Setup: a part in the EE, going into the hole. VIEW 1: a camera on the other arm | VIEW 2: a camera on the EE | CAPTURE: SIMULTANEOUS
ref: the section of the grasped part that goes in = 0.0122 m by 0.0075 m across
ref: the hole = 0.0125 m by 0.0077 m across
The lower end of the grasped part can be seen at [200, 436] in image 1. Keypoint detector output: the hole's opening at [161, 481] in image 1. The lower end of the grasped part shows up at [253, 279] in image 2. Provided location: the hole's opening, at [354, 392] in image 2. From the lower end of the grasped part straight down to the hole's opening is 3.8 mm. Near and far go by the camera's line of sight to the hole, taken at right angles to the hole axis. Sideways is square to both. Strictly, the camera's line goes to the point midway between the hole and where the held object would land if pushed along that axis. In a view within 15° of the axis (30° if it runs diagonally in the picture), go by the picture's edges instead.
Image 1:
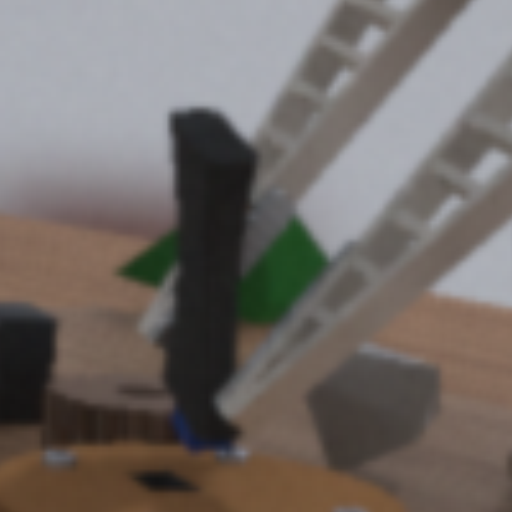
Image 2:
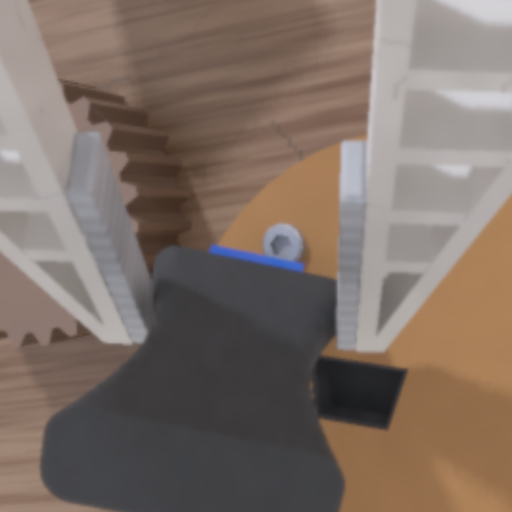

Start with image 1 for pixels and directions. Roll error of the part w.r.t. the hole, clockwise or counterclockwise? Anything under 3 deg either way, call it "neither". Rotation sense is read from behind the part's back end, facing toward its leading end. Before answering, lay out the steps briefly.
Across its leading end, its midline runs from [181, 438] to [219, 433]
Matched to the hole, that would run from [182, 440] to [218, 432]
So it's rolled about 8° clockwise
Answer: Clockwise

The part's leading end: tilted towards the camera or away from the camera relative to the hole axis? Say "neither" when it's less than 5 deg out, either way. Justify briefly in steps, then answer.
If it were straight, the part would be seen about 78° from end-on
It's seen about 58° from end-on
Its back end leans 78 - 58 = 20° towards the camera, so its leading end points away from the camera
Answer: Away

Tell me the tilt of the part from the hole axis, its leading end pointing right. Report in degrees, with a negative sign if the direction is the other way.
3

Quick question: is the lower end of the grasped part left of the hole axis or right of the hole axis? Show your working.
Leading end at [200, 436], hole at [161, 481]
Gap along the axis ≈ 3.8 mm
Pushed straight in, it lands at [198, 457]
Its miss has a component of 34.8 px right
Scale that way ≈ 5.93 px/mm
Offset = 34.8 / 5.93 = 5.9 mm
Answer: Right

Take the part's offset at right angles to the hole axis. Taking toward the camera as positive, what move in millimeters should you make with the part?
19.3 mm

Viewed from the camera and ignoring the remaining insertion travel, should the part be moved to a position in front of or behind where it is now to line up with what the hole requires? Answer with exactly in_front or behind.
in_front
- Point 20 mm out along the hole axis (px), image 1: [171, 359]
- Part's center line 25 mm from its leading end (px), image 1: [205, 308]
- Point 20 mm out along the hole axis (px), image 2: [310, 422]
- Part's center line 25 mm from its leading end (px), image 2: [233, 345]
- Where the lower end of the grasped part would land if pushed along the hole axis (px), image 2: [263, 277]
